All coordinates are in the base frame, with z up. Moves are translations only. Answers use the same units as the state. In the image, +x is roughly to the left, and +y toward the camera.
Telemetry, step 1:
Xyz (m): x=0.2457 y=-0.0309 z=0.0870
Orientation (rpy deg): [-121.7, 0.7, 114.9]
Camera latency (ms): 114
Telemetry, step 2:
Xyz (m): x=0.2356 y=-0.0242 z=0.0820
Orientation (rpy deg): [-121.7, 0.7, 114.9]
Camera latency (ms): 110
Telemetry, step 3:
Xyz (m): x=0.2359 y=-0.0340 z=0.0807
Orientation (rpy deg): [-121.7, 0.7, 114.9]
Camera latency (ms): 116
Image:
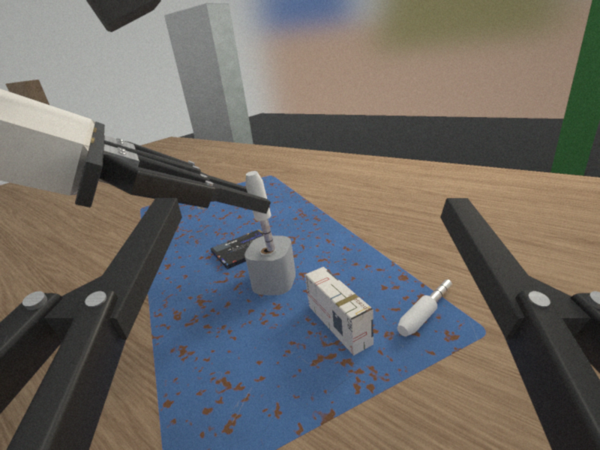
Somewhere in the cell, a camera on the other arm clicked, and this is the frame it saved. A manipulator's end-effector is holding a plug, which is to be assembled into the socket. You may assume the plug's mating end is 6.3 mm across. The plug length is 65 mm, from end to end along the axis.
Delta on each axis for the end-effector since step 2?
x=0.0003 y=-0.0098 z=-0.0013
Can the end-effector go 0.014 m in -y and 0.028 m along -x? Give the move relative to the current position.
x=-0.0280 y=-0.0140 z=0.0000
